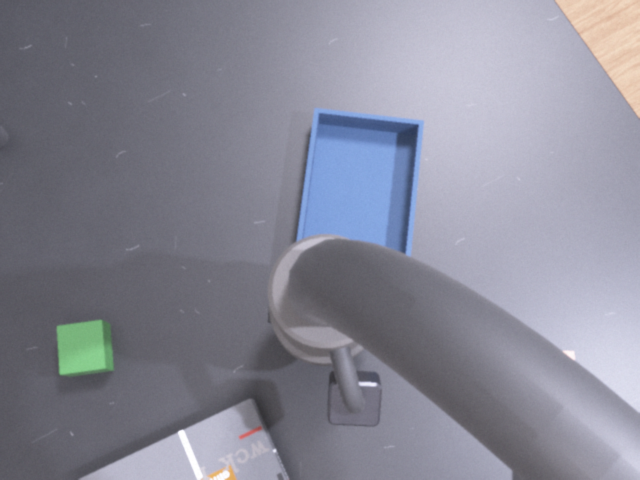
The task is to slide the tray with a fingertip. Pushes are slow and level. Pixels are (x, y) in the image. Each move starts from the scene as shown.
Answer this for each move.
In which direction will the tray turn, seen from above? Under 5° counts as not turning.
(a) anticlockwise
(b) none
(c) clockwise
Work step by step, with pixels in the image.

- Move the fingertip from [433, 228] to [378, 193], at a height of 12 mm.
Center of mass: [358, 202]
Looking along the push, its line passes 16 mm right of the center of mass.
Pushing on the right turns it counterclockwise.
Answer: a

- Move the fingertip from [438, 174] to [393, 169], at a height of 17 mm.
Center of mass: [358, 202]
Looking along the push, its line passes 30 mm right of the center of mass.
Pushing on the right turns it counterclockwise.
Answer: a
